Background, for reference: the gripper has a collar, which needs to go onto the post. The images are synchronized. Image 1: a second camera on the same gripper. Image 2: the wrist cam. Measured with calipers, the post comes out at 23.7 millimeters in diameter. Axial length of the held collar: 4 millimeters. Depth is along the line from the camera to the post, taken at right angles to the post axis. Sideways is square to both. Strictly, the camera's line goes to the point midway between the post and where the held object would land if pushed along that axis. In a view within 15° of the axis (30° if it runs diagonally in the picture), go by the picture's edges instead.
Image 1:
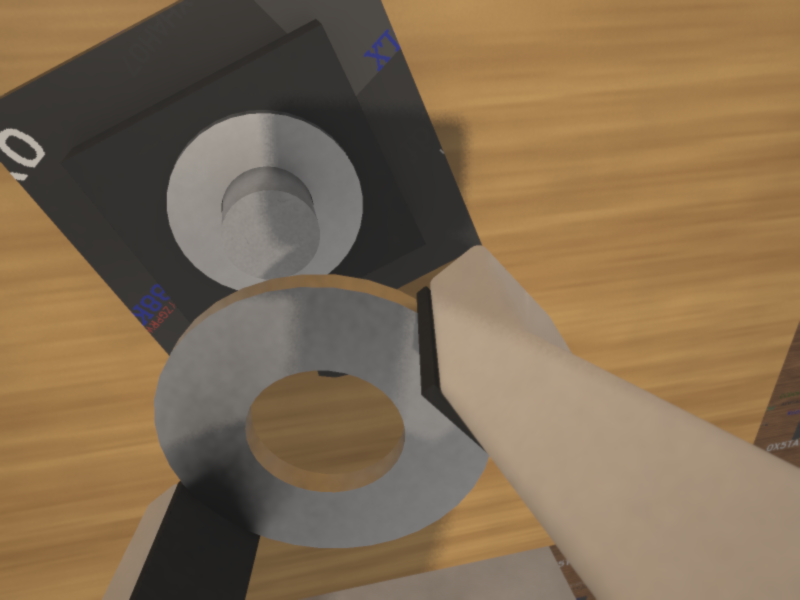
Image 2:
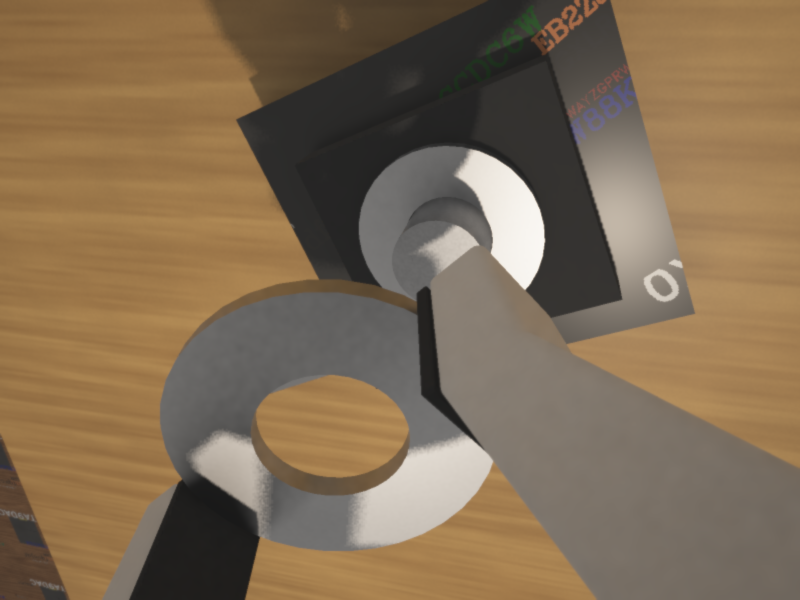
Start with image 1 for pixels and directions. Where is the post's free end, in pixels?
[271, 236]
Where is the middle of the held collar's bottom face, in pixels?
[328, 417]
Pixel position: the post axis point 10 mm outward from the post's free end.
[273, 254]
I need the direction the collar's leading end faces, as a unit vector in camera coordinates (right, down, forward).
[0.00, -0.49, 0.87]
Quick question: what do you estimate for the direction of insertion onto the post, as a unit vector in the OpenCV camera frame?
[-0.22, -0.49, 0.84]
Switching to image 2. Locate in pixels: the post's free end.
[437, 265]
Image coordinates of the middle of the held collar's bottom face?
[333, 421]
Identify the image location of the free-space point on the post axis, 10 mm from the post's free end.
[430, 283]
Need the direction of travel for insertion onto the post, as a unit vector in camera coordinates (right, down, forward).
[0.22, -0.47, 0.86]
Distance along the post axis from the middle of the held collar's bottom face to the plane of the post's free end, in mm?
65.8 mm
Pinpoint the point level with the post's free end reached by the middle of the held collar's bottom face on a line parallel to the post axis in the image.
[416, 254]
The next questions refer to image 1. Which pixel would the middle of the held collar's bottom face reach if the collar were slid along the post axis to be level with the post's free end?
[295, 243]
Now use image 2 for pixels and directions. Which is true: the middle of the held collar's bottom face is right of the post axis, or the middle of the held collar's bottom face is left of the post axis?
Left
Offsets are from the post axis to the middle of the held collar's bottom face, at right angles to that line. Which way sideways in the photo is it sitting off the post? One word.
left
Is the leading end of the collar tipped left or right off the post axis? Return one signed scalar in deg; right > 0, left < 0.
-12
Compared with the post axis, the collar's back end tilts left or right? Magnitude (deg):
12° right
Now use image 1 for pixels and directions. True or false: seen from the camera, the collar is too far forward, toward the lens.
False
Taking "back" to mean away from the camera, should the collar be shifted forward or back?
forward
